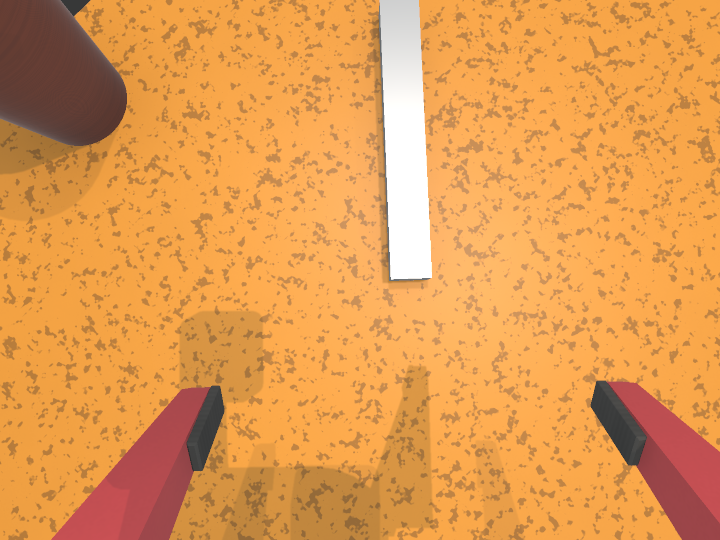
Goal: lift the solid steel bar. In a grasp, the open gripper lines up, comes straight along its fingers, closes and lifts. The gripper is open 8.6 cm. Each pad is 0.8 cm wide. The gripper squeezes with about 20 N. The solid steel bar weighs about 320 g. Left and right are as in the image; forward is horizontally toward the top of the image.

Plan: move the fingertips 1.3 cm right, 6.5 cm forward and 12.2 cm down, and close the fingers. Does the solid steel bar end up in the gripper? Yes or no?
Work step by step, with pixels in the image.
Open fingertips: (323, 220) and (495, 217)
Their height above the table: 0.8 cm
Way in: clear.
The fingers overlap it by 1.0 cm from their tips.
Width at the pads: 1.9 cm
Once gripped, the pads press on it head-on.
Weight: about 320 g
Center of mass: (403, 140)
The pads can hold that.
Answer: Yes
